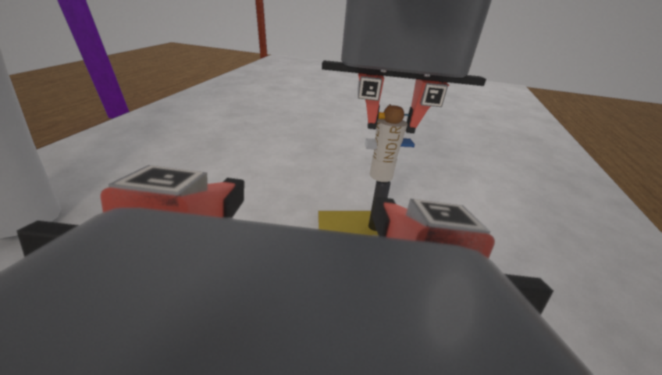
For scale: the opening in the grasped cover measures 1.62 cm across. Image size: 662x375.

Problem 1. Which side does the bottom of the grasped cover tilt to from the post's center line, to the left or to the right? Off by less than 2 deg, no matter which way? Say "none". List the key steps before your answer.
Bottom at (381,175)
50 mm back along its center line: (390,128)
If it were straight, that would be at (389,129)
The difference has a component of 0.7 px to the right
At about 1.13 px/mm, that's 0.7 / 1.13 = 0.6 mm
Its top leans asin(0.6 / 50) = 1° that way, so its bottom points to the left
Answer: none
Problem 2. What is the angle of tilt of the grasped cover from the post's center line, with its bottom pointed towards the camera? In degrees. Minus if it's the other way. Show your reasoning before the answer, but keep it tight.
If it were straight, the grasped cover would be seen about 57° from end-on
It's seen about 62° from end-on
Its top leans 62 - 57 = 5° further from the camera, so its bottom points nearer to the camera
Answer: +5
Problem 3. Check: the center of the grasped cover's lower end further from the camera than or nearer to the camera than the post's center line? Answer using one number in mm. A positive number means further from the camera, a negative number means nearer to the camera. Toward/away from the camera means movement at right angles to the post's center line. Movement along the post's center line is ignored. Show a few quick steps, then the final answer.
Bottom at (381,175), post at (383,180)
Gap along the axis ≈ 5.7 mm
Pushed straight on, it lands at (380,180)
Its miss has a component of 0.6 px nearer to the camera
Scale that way ≈ 0.55 px/mm
Offset = 0.6 / 0.55 = 1.1 mm
Answer: -1.1
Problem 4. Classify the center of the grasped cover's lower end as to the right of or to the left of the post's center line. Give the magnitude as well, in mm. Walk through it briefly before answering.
Bottom at (381,175), post at (383,180)
Gap along the axis ≈ 5.7 mm
Pushed straight on, it lands at (380,180)
Its miss has a component of 3.5 px to the left
Scale that way ≈ 1.0 px/mm
Offset = 3.5 / 1.0 = 3.5 mm
Answer: Left, 3.5 mm
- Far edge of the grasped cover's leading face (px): (382,170)
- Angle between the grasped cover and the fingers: 0 deg
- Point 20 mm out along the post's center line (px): (387,163)
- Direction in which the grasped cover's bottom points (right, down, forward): [-0.08, 0.85, 0.53]
